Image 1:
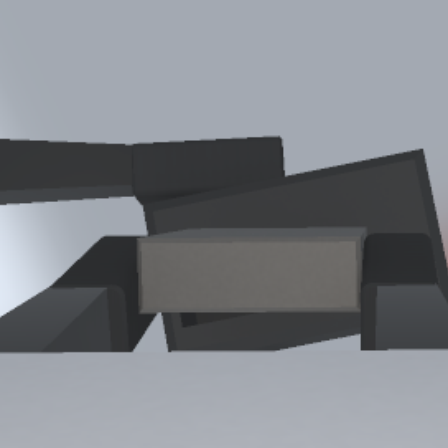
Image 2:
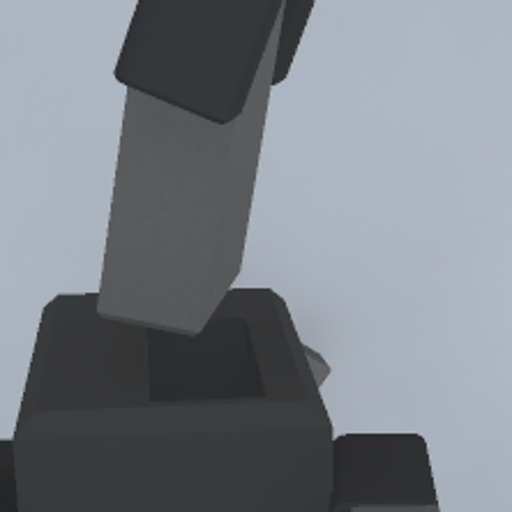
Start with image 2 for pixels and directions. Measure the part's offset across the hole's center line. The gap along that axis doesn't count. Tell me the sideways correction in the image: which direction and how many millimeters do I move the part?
Right, 2.7 mm
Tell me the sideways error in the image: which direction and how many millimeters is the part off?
Left, 2.7 mm
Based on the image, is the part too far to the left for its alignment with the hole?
Yes
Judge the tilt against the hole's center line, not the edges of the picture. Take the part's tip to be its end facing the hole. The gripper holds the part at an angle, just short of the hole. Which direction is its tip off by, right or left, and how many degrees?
Left, 11 degrees
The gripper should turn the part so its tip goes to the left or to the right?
So the tip goes to the right.
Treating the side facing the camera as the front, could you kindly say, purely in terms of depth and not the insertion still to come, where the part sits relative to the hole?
Behind it
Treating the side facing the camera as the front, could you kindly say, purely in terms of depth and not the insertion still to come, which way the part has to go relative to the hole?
Toward the front
